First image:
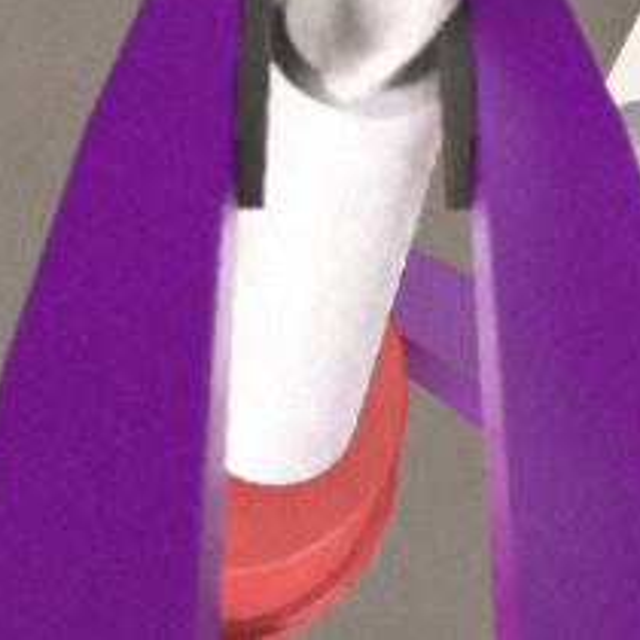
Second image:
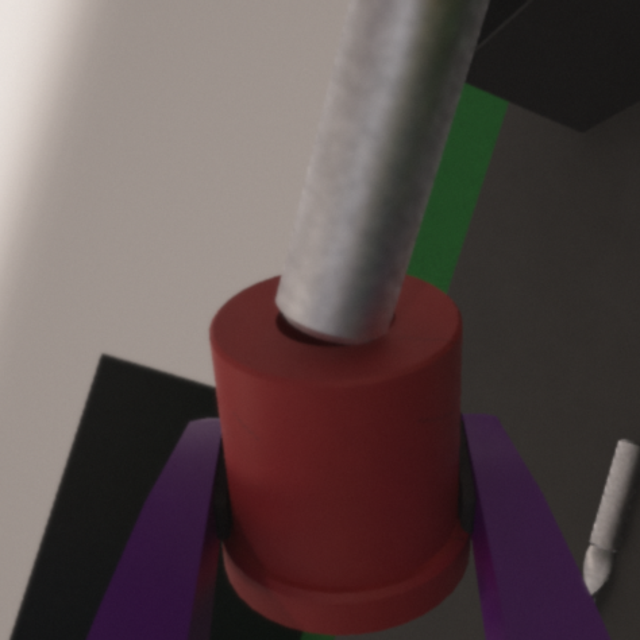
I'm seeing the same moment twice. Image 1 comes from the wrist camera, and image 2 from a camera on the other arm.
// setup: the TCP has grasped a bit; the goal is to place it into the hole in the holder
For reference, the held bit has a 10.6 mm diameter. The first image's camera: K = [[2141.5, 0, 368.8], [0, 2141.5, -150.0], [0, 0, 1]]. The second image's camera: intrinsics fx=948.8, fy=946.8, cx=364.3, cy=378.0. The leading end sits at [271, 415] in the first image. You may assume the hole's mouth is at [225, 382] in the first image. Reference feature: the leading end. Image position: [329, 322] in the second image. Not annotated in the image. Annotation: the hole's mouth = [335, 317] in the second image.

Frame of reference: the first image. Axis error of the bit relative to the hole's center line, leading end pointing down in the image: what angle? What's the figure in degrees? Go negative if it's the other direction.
17
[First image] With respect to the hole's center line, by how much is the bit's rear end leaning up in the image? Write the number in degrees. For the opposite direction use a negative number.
17
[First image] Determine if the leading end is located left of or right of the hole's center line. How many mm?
3.0 mm right
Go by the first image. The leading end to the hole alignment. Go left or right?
Left
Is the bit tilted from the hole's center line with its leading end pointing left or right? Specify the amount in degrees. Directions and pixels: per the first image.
5° left
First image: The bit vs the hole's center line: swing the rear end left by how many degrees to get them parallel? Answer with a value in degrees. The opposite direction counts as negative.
5
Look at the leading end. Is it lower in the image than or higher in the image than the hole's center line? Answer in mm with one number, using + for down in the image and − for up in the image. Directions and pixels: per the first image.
2.4
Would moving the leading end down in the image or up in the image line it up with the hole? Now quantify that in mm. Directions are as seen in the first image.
2.4 mm up
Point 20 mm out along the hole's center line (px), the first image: [232, 304]
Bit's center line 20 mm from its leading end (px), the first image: [314, 242]
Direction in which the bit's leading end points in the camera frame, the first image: [-0.16, 0.69, 0.71]
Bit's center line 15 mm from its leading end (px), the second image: [373, 163]
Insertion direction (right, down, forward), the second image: [0.03, 0.85, 0.52]
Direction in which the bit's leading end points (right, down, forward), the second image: [-0.26, 0.87, 0.41]
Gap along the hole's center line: 1.4 mm
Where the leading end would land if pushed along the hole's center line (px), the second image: [330, 336]
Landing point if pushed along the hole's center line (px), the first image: [270, 420]
